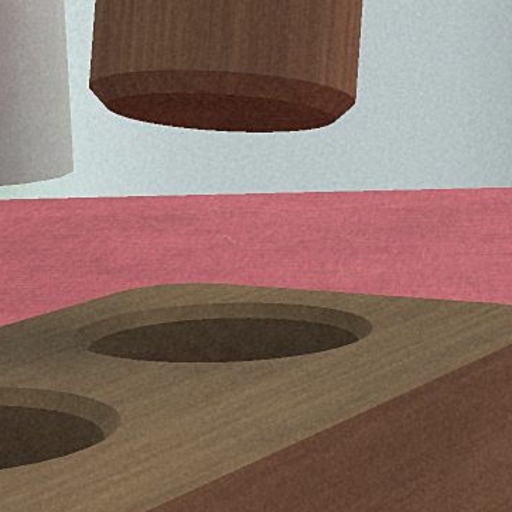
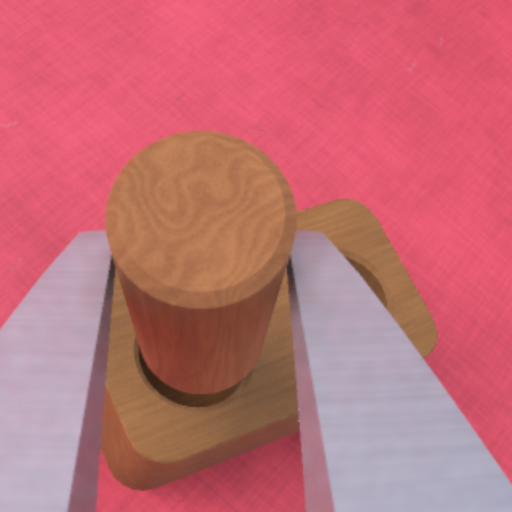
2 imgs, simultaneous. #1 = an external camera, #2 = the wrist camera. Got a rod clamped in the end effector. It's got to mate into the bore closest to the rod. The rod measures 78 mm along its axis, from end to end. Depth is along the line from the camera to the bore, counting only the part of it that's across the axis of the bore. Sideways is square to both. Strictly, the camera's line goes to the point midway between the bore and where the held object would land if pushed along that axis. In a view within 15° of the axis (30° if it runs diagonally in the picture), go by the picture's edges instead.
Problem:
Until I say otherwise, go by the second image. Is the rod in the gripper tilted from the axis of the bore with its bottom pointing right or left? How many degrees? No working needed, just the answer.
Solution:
Right, 7.0°
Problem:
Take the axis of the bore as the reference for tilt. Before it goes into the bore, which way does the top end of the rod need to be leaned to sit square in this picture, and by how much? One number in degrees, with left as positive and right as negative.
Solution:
-7.0°
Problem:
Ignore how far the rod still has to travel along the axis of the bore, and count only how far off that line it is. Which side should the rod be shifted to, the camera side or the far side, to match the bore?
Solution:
The far side, 5.8 mm.
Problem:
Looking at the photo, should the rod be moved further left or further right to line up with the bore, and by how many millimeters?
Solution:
Further right, 1.0 mm
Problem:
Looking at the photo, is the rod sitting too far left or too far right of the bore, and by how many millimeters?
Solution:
Too far left, 1.0 mm
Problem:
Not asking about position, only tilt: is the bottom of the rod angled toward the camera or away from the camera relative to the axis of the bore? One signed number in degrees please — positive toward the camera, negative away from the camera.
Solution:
-13.8
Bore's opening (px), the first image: (221, 330)
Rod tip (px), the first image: (220, 113)
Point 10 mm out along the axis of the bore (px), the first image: (218, 239)
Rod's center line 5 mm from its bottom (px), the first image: (223, 68)
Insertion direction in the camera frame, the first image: [0.05, 0.98, 0.20]
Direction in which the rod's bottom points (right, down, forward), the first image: [-0.08, 1.00, -0.04]
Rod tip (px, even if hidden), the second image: (201, 335)
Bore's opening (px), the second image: (195, 352)
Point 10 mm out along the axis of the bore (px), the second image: (203, 338)
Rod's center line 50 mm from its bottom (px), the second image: (201, 269)
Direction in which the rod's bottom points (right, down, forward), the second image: [0.00, 0.43, 0.90]
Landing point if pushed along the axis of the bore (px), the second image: (180, 367)
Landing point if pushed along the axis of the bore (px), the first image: (227, 319)
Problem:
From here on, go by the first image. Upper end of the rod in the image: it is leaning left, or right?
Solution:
right
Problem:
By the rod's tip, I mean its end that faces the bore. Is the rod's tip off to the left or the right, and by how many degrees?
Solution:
The left, 6.1°
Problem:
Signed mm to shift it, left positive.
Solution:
0.7 mm
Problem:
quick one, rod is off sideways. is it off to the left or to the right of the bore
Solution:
to the right
